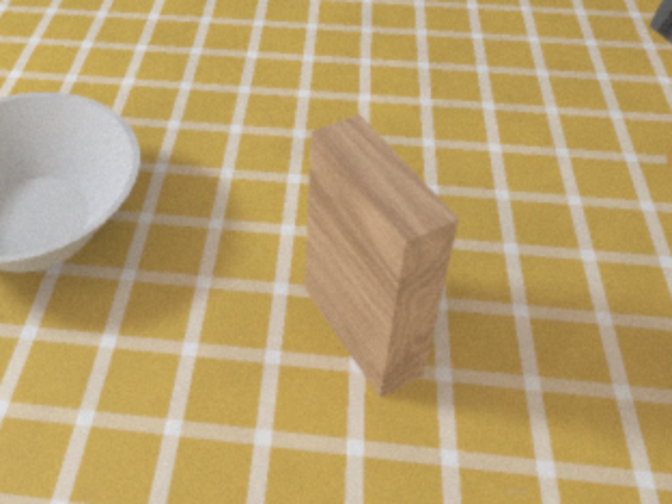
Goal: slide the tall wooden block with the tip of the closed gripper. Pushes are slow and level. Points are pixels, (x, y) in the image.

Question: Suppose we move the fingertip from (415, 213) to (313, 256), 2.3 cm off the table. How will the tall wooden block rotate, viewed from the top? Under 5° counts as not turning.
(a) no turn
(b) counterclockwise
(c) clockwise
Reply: b
